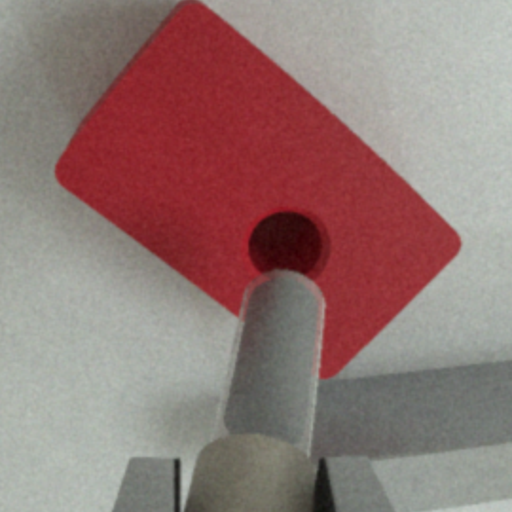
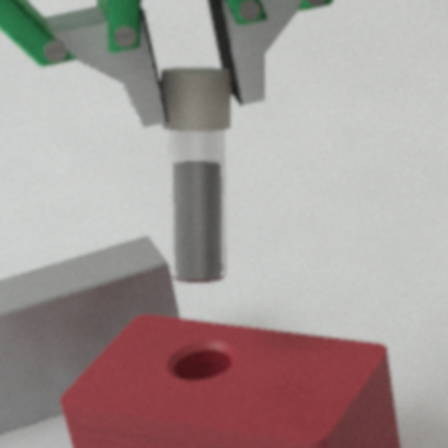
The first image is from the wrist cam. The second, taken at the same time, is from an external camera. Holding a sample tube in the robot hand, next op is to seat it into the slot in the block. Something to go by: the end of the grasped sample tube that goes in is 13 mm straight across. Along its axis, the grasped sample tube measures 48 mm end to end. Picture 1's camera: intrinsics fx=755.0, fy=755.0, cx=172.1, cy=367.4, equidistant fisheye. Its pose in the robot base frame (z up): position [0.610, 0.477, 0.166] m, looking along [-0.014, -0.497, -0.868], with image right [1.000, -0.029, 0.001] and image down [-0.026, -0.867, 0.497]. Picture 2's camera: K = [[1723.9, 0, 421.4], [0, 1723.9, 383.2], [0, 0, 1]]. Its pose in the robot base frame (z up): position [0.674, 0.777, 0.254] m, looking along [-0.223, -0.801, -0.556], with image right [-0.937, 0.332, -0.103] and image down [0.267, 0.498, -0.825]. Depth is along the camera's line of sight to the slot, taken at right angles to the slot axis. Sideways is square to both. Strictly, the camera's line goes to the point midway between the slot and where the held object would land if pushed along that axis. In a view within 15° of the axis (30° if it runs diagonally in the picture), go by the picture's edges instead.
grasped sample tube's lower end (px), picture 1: (284, 299)
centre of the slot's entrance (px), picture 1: (286, 249)
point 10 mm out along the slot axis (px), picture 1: (294, 269)
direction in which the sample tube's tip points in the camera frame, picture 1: [0.21, -0.70, 0.69]
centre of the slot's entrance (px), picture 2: (201, 360)
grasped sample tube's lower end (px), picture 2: (198, 277)
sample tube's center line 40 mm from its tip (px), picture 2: (196, 105)
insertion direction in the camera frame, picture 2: [0.10, 0.83, 0.56]
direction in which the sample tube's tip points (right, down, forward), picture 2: [-0.02, 0.96, 0.27]
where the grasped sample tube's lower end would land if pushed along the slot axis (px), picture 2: (214, 356)
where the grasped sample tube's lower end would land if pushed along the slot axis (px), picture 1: (268, 250)

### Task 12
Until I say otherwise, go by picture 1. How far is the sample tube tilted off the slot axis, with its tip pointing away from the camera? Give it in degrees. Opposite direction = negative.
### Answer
-10

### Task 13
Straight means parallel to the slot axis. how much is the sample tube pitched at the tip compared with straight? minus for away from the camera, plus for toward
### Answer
+10°

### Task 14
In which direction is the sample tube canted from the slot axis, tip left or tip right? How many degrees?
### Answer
right, 17°

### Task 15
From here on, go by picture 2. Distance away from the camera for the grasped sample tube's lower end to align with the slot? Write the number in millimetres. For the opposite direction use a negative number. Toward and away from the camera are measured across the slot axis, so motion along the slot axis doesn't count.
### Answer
-0.5
